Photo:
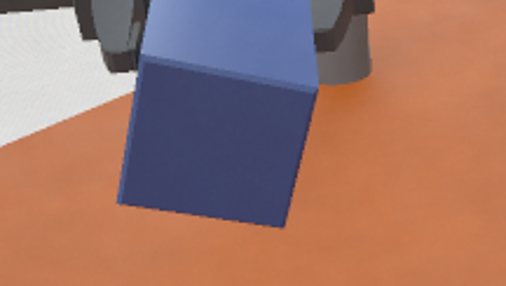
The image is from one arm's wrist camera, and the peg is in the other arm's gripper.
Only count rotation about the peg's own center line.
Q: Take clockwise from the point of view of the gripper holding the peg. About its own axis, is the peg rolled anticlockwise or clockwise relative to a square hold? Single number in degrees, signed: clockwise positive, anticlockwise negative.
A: -19
